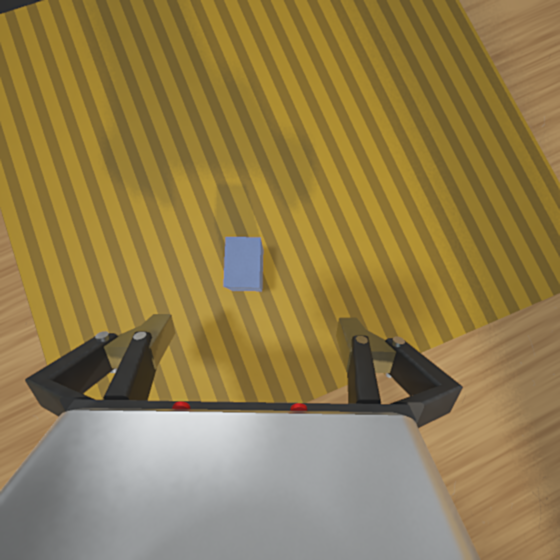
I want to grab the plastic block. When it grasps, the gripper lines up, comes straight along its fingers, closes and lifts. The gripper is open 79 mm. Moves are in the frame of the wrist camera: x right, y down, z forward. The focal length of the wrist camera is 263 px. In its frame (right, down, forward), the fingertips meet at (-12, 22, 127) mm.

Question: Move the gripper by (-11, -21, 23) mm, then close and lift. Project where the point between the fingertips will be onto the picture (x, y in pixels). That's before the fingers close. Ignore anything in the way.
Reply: (239, 281)

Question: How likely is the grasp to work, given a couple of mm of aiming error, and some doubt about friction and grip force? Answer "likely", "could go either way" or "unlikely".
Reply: unlikely
